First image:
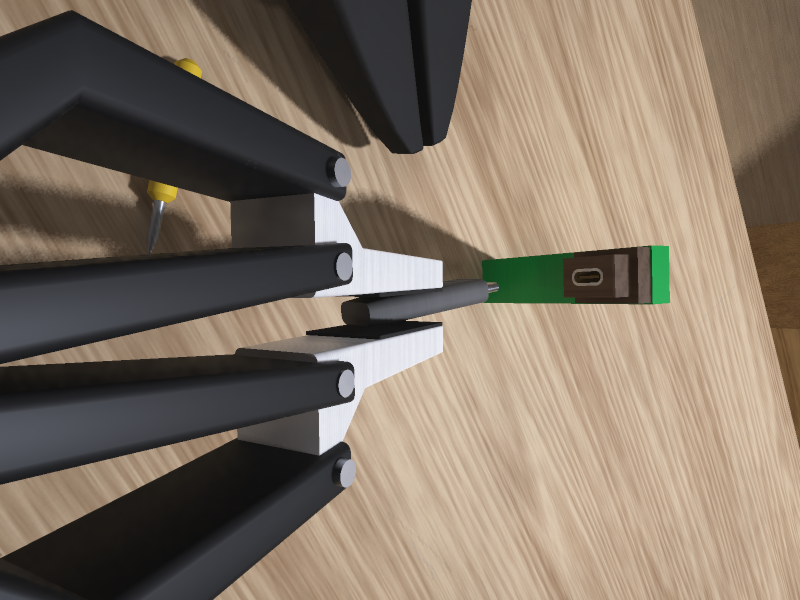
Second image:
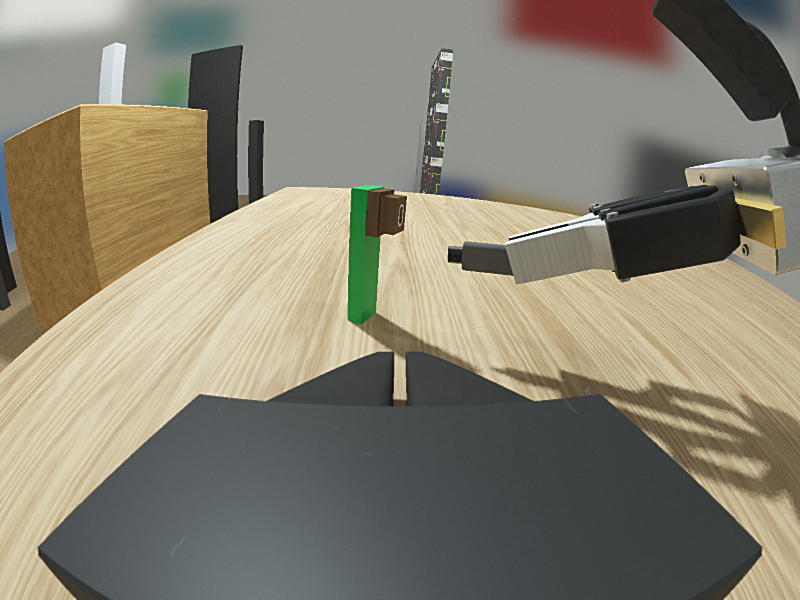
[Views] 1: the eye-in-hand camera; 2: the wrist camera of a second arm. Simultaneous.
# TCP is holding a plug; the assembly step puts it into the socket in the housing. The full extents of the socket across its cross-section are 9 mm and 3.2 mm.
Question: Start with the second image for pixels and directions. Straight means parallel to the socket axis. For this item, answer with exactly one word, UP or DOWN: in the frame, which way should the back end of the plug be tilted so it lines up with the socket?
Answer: DOWN
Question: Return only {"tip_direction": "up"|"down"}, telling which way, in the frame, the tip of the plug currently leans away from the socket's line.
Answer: {"tip_direction": "down"}
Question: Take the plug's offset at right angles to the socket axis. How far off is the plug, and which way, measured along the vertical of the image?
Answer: 14 mm toward the bottom
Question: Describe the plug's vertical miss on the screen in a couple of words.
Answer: Too far down
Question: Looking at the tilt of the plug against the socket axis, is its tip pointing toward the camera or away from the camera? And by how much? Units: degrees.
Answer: toward, 5 deg
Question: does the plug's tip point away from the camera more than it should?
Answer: no
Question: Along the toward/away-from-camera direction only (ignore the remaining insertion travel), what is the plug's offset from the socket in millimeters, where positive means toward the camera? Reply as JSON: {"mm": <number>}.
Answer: {"mm": -6}
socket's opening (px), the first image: (587, 277)
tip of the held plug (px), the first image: (488, 286)
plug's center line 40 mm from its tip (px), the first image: (375, 309)
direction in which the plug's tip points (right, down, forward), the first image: [0.76, -0.16, 0.63]
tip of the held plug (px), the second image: (448, 254)
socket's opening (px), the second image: (400, 215)
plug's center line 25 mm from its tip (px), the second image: (501, 259)
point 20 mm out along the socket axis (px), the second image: (441, 222)
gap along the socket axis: 25 mm
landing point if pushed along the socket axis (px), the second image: (399, 243)
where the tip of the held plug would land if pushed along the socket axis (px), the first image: (547, 284)
